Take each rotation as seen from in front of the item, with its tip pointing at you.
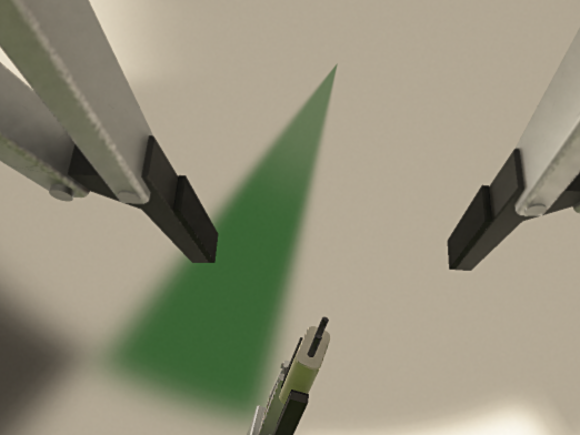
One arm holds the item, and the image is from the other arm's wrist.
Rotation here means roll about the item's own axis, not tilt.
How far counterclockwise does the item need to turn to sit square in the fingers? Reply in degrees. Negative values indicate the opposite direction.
9
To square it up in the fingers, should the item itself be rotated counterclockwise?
yes
